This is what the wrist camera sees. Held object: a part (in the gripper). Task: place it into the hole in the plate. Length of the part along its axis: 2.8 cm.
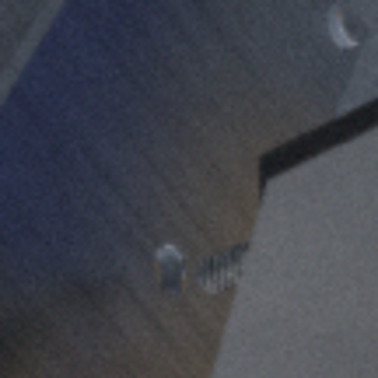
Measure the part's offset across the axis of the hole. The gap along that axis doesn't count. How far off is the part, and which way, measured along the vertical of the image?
1.6 mm toward the bottom
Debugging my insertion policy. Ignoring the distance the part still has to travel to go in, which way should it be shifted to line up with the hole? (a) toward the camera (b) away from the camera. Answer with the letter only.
b
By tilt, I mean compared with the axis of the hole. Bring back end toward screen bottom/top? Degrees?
Toward screen bottom, 8°
